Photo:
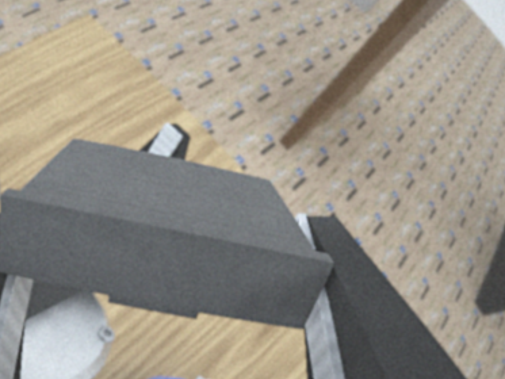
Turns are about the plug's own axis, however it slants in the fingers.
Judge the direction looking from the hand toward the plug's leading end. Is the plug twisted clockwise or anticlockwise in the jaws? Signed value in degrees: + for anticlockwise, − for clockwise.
-12
